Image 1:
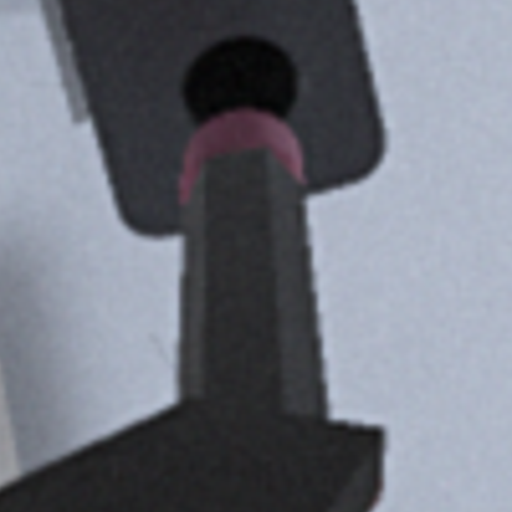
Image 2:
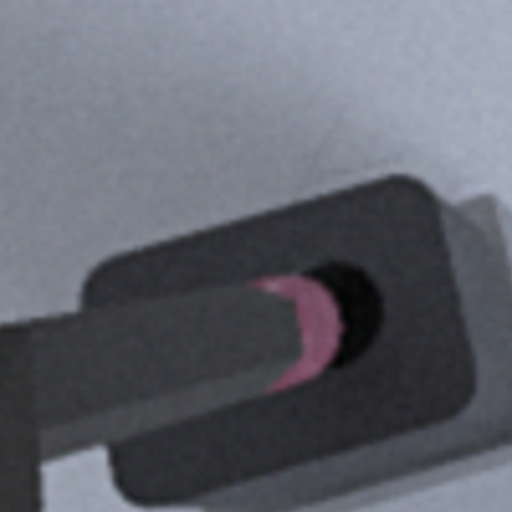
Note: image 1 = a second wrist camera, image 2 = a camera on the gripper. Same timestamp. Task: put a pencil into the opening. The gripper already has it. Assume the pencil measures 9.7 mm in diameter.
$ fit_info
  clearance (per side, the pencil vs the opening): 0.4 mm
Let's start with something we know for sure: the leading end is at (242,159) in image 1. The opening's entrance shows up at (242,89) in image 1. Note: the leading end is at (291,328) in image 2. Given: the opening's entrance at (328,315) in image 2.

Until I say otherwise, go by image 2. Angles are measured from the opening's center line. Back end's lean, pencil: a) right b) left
b

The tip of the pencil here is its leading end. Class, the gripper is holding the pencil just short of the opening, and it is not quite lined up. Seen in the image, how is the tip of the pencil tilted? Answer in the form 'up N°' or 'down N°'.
up 7.9°

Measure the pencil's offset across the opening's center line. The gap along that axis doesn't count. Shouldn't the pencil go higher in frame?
Yes

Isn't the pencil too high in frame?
No

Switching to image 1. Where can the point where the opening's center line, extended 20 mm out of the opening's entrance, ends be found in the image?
(276,165)

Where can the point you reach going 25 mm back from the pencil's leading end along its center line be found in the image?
(246,251)

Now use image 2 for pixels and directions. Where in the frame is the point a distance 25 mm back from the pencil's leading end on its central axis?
(200,350)

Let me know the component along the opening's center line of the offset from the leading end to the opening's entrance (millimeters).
17.7

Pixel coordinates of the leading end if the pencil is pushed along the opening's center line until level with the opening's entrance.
(329,341)

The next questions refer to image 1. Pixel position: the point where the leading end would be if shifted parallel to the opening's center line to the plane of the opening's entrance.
(214,92)
